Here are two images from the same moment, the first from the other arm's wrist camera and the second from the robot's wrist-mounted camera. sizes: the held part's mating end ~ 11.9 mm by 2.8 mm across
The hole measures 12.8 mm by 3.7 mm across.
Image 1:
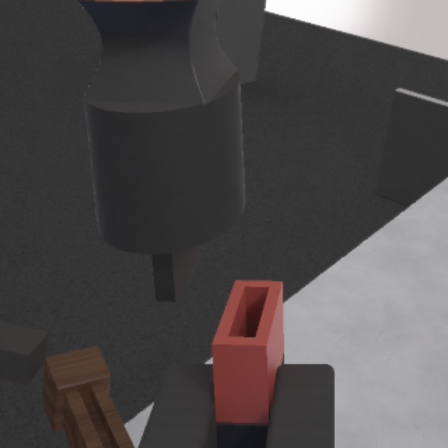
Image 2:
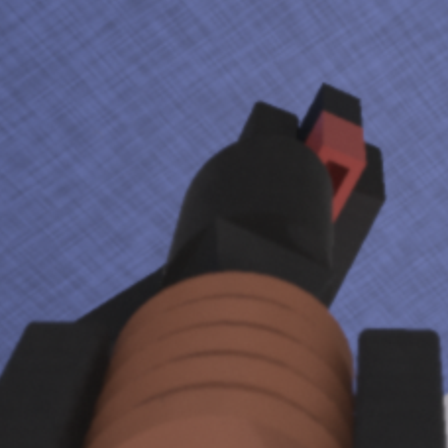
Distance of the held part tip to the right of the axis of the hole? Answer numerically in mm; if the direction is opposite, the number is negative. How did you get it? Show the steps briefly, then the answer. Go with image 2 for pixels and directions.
Tip at (262, 169), hole at (320, 198)
Gap along the axis ≈ 3.3 mm
Pushed straight in, it lands at (263, 159)
Its miss has a component of 58.9 px to the left
Scale that way ≈ 6.65 px/mm
Offset = 58.9 / 6.65 = 8.9 mm
Answer: -8.9
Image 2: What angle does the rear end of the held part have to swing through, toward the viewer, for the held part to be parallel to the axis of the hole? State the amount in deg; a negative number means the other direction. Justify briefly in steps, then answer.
If it were straight, the held part would be seen about 28° from end-on
It's seen about 30° from end-on
Its rear end leans 30 - 28 = 2° away from the viewer, so its tip points toward the viewer
Answer: 2
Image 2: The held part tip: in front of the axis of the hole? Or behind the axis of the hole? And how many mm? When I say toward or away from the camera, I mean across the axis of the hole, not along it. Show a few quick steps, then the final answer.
Image 2: tip at (262, 169), hole at (320, 198)
Image 1: tip at (179, 279), hole at (249, 310)
Let g be the gap along the axis, d the offset away from image 2's camera, and s the offset to the right in image 2
s ≈ -8.9 mm
In image 2 it looks -4.3 mm out along the axis: 0.49 g + 0.87 d + 0.05 s = -4.3
In image 1 it looks 5.0 mm out along the axis: 0.85 g - 0.51 d + 0.11 s = 5.0
Solving: g = 3.3 mm, d = -6.3 mm
Answer: 6.3 mm in front
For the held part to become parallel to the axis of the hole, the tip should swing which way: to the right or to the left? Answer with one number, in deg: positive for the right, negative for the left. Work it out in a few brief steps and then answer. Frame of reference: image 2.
Tip at (262, 169)
50 mm back along its center line: (225, 428)
If it were straight, that would be at (233, 415)
The difference has a component of 7.2 px to the left
At about 10.22 px/mm, that's 7.2 / 10.22 = 0.7 mm
Its rear end leans asin(0.7 / 50) = 1° that way, so its tip points to the right
Answer: -1
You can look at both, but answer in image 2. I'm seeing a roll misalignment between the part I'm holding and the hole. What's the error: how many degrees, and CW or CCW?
3° CW
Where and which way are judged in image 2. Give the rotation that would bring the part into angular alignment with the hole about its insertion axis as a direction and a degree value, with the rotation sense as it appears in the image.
anticlockwise 3 deg
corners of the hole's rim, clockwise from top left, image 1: (245, 286), (269, 287), (255, 337), (227, 336)
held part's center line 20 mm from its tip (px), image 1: (169, 151)
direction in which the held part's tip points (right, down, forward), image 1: [0.00, 0.96, 0.28]
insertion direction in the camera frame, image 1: [0.00, 0.97, 0.24]
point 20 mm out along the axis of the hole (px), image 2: (320, 276)
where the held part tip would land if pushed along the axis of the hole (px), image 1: (180, 299)
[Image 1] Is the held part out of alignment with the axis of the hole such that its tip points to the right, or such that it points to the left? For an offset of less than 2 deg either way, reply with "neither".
neither
